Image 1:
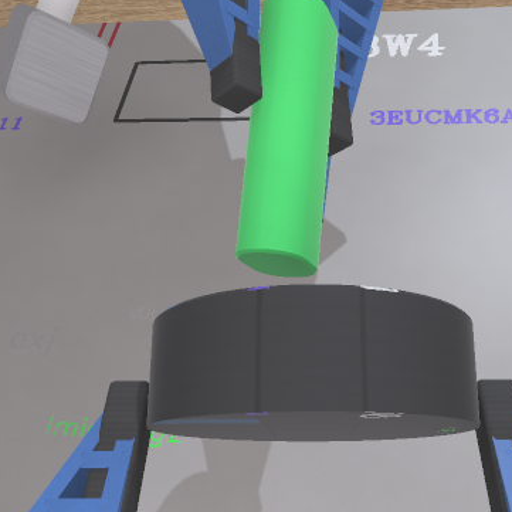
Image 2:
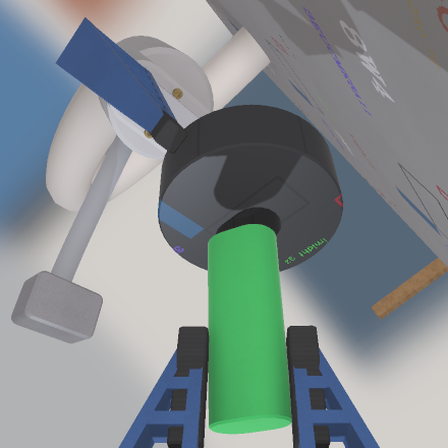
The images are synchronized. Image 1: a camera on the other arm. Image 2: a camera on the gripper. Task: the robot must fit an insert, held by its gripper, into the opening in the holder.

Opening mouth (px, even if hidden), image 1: (327, 325)
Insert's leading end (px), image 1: (277, 265)
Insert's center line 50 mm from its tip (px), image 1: (296, 61)
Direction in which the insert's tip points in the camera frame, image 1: [-0.09, 0.98, -0.16]
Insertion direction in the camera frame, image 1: [0.00, 0.97, -0.26]
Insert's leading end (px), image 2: (241, 240)
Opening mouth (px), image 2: (248, 231)
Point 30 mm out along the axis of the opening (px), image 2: (252, 296)
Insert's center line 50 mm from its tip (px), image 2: (248, 386)
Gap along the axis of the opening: 15.5 mm
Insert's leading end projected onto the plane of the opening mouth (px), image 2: (239, 207)
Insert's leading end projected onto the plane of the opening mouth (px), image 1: (276, 332)
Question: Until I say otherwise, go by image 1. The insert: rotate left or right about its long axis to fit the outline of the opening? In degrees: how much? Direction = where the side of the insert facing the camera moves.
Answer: Right, 18 degrees
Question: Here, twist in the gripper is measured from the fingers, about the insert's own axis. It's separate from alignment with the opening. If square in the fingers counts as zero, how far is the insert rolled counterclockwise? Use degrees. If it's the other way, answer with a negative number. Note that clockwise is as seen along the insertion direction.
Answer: +25
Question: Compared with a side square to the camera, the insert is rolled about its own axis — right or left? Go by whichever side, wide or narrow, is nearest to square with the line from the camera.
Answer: Left
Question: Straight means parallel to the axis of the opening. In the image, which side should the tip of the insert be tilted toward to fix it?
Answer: Right
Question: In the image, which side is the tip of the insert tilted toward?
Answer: Left
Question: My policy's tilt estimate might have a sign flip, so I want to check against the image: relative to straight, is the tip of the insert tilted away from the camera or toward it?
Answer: The tip is tilted away from the camera.
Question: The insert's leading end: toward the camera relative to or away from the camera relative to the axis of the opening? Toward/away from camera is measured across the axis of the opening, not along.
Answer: Away
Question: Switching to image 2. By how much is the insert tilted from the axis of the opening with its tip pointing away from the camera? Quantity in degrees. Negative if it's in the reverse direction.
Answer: -8
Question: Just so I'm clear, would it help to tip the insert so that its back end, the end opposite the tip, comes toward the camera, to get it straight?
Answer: Yes
